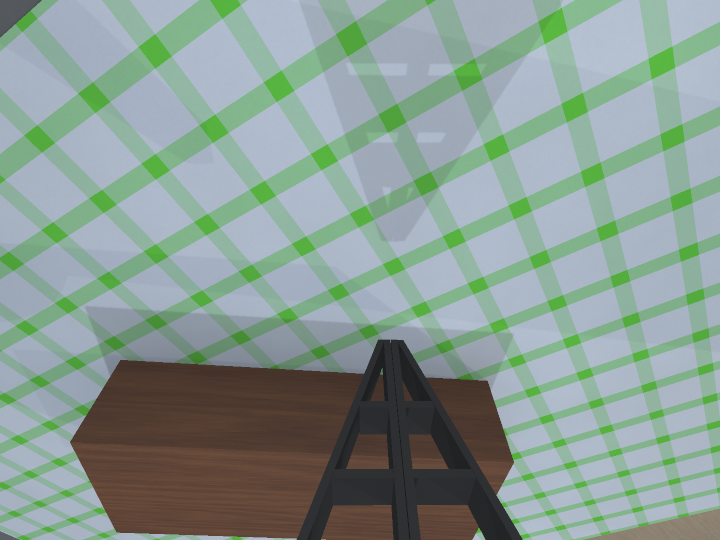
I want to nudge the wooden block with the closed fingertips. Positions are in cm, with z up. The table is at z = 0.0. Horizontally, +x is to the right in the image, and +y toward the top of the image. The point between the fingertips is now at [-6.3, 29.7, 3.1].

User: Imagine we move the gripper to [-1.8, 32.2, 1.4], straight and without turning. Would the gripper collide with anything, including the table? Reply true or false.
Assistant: false

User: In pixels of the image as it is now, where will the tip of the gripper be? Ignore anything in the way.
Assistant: [541, 248]

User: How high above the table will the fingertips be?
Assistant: 1.4 cm

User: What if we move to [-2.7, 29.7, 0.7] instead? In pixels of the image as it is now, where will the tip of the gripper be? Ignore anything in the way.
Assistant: [492, 301]

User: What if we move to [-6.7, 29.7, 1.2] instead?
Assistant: [374, 312]

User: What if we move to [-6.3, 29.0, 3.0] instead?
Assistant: [388, 366]
